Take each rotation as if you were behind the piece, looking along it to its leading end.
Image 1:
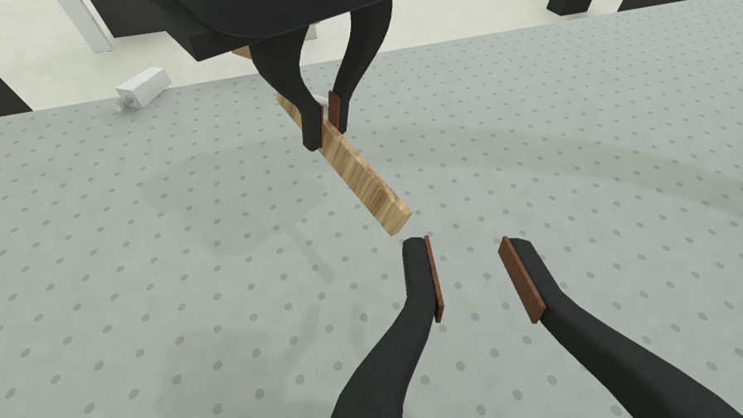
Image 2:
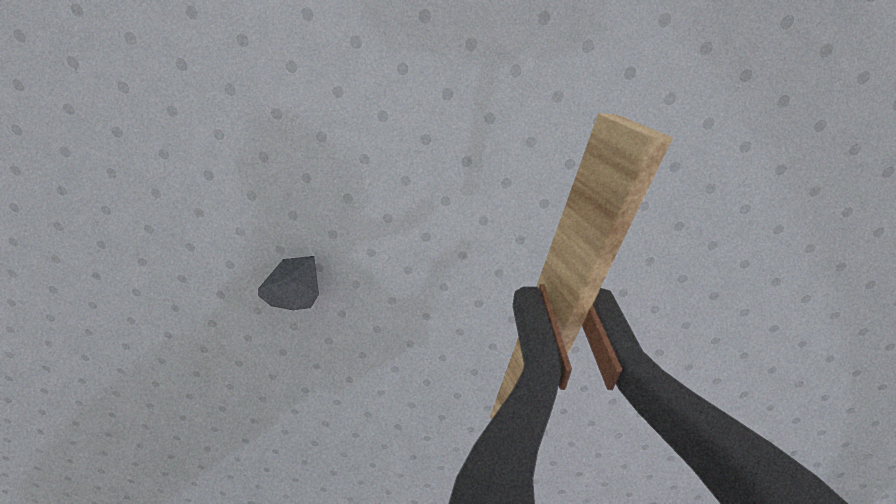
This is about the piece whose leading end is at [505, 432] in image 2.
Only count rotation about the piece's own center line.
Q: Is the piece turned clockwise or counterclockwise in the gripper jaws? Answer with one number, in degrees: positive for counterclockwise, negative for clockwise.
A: 20
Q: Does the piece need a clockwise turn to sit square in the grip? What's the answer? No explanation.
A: Yes
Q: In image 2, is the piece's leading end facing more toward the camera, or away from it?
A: Away
